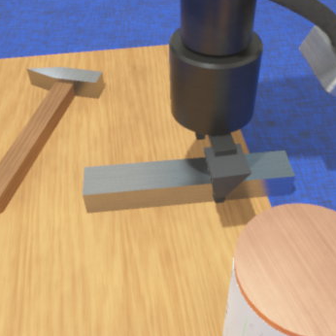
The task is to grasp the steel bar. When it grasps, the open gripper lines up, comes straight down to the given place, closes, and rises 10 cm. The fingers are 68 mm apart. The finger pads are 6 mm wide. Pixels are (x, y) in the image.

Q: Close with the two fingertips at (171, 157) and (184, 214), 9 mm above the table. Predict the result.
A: It's held firmly, and lifts cleanly.
